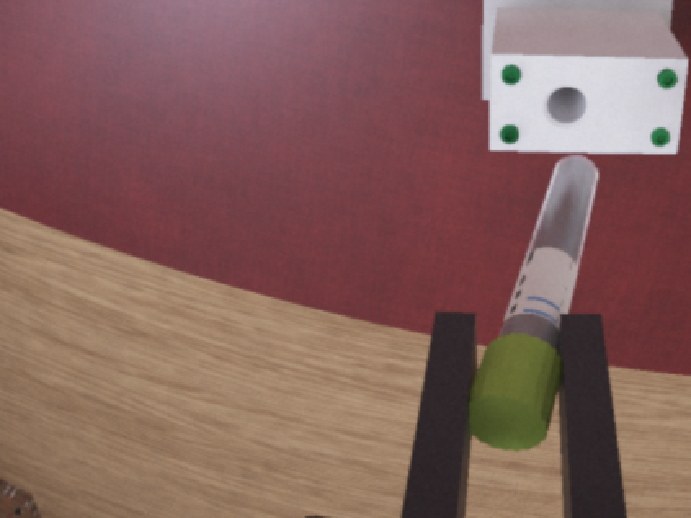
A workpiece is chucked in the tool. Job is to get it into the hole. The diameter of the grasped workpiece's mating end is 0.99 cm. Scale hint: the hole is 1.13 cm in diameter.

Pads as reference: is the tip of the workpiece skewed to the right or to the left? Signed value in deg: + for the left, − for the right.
-11

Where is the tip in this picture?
(576, 172)

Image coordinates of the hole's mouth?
(567, 106)

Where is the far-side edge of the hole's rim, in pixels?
(569, 124)

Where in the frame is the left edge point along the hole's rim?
(547, 109)

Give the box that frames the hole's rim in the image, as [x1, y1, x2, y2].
[546, 88, 587, 125]

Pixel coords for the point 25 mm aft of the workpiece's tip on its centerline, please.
(560, 233)

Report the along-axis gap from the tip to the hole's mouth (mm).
38.2

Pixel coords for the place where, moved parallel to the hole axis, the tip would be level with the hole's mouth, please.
(567, 104)
